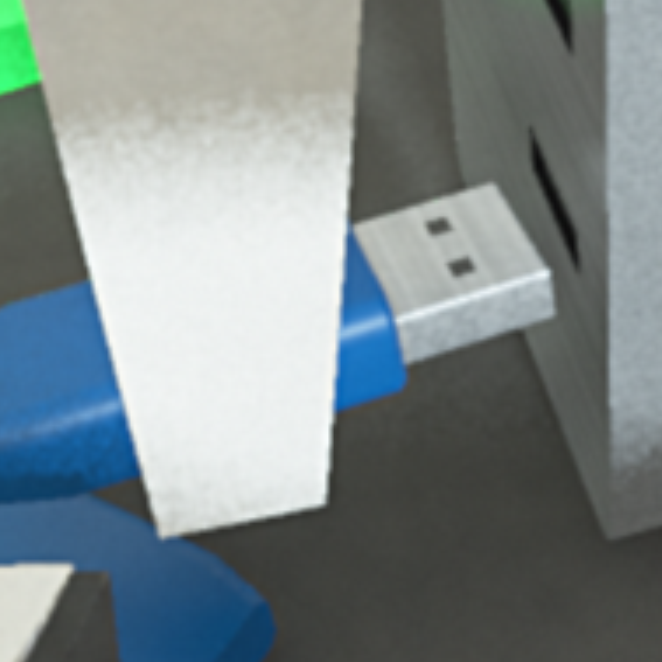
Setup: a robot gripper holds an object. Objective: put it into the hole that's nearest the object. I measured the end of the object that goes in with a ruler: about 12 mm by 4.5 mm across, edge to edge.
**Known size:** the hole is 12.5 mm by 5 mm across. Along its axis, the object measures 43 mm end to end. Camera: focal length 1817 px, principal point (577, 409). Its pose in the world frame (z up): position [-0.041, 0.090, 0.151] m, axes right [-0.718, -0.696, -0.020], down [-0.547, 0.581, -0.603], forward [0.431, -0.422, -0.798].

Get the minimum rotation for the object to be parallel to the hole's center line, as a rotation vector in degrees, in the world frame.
[0, 0, -4]
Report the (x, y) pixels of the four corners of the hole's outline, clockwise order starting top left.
(529, 122), (578, 234), (579, 278), (531, 167)
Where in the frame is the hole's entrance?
(554, 199)
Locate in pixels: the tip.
(524, 247)
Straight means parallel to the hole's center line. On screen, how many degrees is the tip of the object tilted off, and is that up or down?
3°, up
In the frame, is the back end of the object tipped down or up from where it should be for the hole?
down
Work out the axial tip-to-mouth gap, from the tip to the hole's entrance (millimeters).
3.6 mm
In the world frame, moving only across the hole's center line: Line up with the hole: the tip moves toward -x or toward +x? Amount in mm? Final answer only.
+x, 3.6 mm
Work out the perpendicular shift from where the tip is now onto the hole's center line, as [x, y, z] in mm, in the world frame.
[3.6, -1.9, -0.1]
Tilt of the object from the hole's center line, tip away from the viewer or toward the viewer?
away
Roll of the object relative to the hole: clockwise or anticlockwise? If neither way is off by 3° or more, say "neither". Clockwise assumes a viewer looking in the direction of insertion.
anticlockwise
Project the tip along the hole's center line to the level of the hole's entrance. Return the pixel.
(570, 236)
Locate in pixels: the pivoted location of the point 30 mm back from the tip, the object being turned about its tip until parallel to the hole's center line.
(128, 347)
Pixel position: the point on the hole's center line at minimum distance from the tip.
(509, 210)
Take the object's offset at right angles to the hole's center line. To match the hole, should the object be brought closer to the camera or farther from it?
Farther
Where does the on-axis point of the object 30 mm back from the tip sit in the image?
(134, 369)
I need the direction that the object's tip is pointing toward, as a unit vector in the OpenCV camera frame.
[0.93, -0.31, 0.22]
